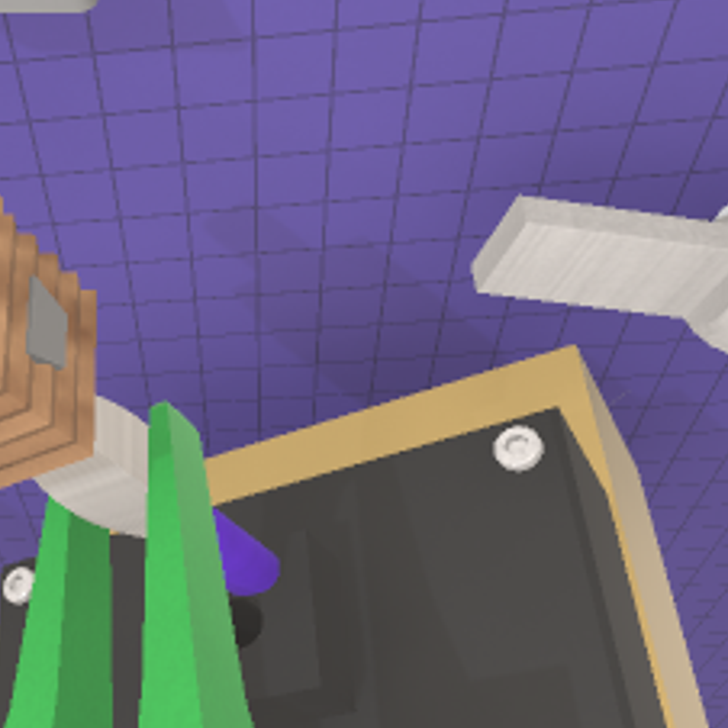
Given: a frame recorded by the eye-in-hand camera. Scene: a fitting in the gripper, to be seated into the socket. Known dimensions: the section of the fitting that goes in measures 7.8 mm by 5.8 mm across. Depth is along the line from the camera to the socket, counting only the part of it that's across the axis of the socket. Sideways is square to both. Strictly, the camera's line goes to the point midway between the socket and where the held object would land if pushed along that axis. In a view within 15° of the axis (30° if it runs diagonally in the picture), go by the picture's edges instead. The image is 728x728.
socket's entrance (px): (229, 624)
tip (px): (253, 573)
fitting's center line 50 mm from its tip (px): (6, 393)
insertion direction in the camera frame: [0.55, 0.45, 0.70]
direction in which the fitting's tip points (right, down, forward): [0.58, 0.43, 0.69]
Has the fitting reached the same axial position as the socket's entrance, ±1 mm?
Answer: yes
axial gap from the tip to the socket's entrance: 0.3 mm
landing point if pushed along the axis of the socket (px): (254, 574)
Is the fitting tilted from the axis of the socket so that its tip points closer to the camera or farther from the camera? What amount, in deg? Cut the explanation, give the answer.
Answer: closer, 1 deg
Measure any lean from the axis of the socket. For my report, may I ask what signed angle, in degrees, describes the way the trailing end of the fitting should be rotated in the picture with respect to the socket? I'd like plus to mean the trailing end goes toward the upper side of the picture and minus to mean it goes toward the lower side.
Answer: +2°
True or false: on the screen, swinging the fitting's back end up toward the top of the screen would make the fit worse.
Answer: False
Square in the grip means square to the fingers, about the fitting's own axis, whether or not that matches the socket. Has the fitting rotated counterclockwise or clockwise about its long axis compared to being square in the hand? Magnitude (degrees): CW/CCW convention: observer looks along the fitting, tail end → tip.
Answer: 0 deg
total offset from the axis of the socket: 7.1 mm
